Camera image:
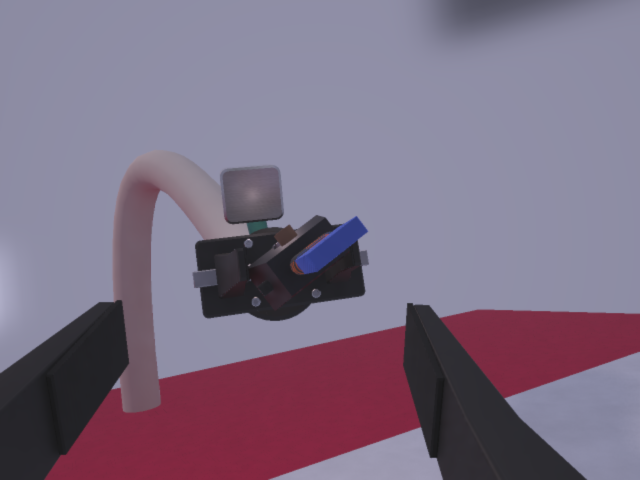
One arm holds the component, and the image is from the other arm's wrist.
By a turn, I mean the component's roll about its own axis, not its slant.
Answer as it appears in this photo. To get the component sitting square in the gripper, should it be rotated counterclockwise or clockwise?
clockwise
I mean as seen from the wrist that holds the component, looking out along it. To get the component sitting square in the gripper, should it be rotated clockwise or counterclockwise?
counterclockwise
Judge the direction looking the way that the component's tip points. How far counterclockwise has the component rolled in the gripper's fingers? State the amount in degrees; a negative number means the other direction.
-30
